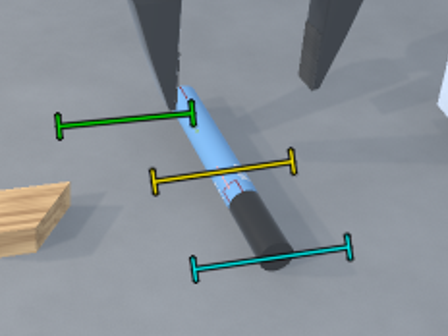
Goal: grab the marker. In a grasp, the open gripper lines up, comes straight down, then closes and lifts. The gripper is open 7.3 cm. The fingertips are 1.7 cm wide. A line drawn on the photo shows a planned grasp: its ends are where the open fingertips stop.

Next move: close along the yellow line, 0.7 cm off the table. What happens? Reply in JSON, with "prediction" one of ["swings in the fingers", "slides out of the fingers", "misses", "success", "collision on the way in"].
{"prediction": "success"}
